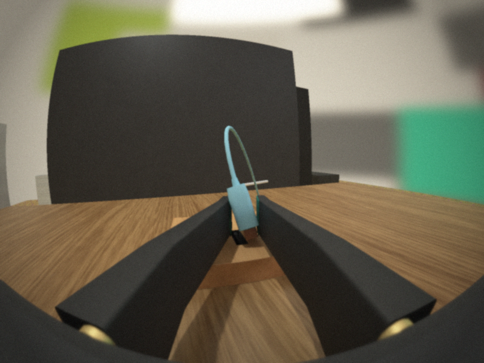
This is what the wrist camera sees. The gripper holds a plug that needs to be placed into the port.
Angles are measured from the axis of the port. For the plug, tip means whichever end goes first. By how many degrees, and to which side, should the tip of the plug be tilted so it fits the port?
16° to the left

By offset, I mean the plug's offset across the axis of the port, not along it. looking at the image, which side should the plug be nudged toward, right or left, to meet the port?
left

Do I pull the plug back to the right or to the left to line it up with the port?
left

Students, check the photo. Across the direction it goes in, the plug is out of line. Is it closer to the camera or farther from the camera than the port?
Closer

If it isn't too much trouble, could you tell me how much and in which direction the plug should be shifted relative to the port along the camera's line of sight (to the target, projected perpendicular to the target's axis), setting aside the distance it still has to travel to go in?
4.4 mm away from the camera

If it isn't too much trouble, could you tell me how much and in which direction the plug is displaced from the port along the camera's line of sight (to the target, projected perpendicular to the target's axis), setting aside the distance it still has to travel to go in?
4.4 mm toward the camera

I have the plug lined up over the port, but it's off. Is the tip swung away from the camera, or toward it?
Toward the camera.

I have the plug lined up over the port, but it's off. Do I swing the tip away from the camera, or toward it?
Away from the camera.

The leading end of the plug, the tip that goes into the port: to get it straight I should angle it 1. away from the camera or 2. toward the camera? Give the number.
1
